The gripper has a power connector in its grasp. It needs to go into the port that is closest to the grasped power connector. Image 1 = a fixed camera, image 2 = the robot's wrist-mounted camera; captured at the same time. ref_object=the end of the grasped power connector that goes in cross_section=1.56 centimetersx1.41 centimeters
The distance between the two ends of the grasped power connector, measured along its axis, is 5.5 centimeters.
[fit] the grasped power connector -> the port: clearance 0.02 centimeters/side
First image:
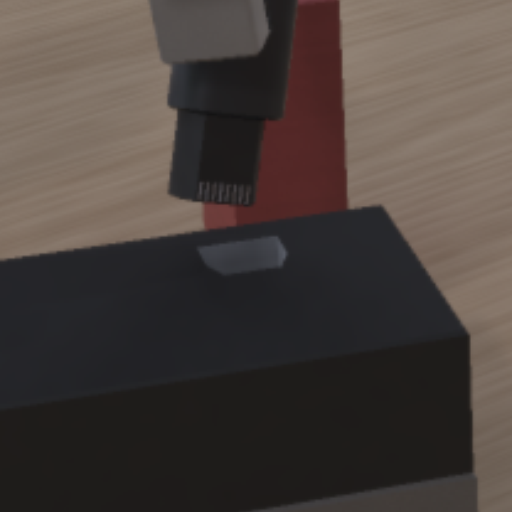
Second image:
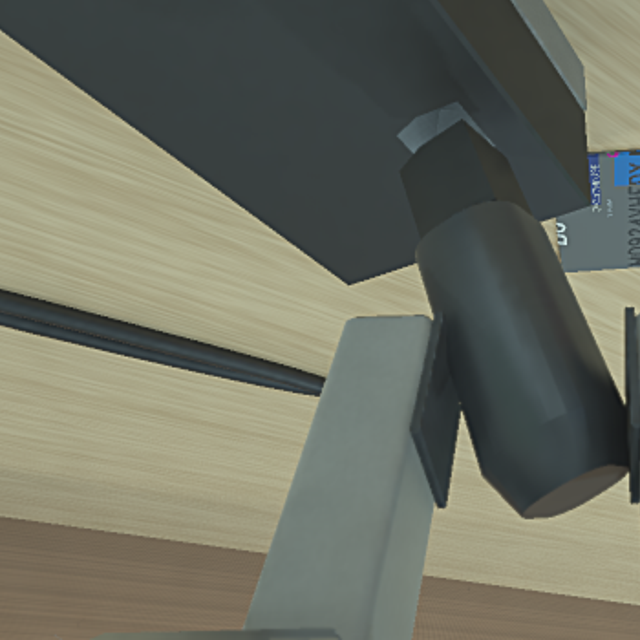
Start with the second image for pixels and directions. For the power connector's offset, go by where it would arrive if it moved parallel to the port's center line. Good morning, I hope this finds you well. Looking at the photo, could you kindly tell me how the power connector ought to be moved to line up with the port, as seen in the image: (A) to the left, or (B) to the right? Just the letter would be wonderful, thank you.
A

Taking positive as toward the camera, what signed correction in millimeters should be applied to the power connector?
-7 mm

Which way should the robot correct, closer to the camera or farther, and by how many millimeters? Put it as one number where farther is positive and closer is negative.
+7 mm

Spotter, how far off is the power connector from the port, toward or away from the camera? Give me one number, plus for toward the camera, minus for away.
+7 mm

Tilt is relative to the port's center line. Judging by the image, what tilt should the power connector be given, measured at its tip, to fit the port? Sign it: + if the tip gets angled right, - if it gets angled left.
21.5°

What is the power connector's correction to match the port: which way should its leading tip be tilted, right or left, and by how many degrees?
Right, 21.5 degrees

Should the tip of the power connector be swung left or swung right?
It should be swung right.
